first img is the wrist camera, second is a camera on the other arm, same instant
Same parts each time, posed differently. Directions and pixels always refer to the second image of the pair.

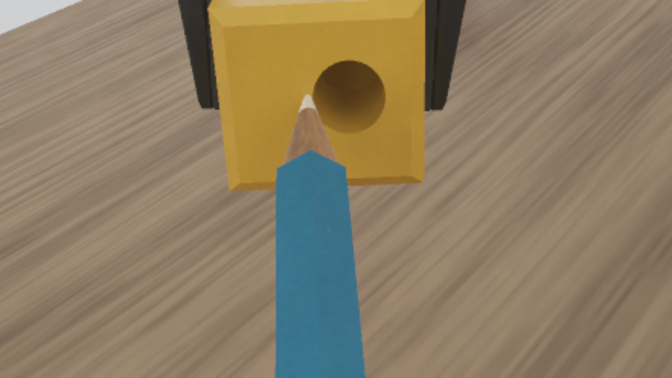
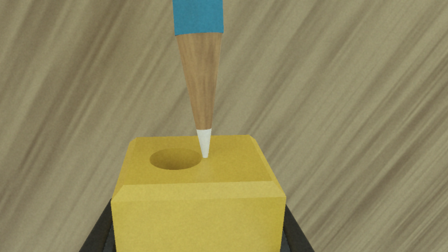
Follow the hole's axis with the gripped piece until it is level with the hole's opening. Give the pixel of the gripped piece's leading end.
(205, 158)

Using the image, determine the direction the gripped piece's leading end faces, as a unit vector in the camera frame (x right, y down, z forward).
[0.06, 0.97, 0.25]

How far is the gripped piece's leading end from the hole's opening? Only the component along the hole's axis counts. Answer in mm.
0.2 mm

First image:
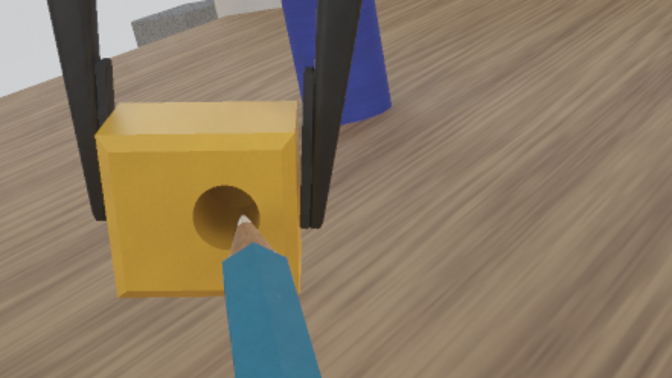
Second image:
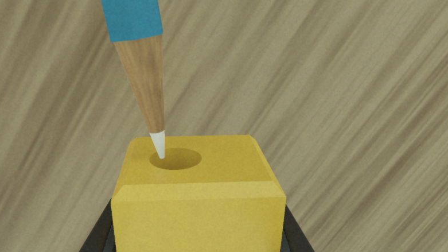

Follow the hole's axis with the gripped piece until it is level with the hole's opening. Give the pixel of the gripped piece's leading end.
(162, 158)

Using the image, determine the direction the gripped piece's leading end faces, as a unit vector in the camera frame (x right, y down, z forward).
[0.14, 0.90, 0.41]

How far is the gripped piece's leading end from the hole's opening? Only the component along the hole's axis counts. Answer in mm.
0.2 mm
